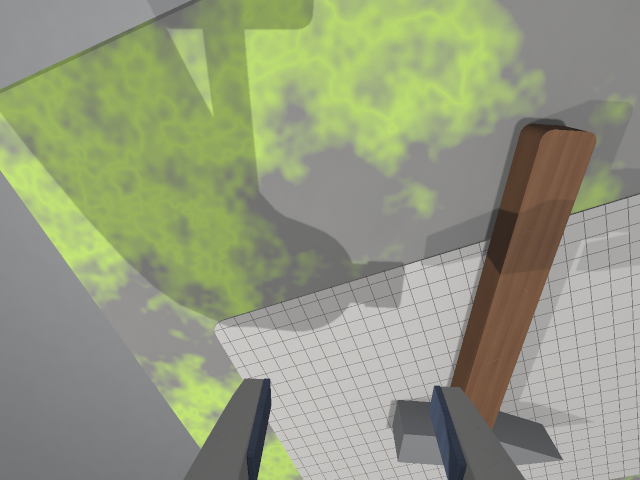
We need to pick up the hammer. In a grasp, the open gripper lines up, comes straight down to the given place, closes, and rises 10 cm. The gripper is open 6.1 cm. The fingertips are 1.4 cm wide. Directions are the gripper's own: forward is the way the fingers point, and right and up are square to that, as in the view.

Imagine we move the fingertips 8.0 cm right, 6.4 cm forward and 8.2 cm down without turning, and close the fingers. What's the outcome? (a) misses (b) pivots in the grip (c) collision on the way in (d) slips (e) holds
c
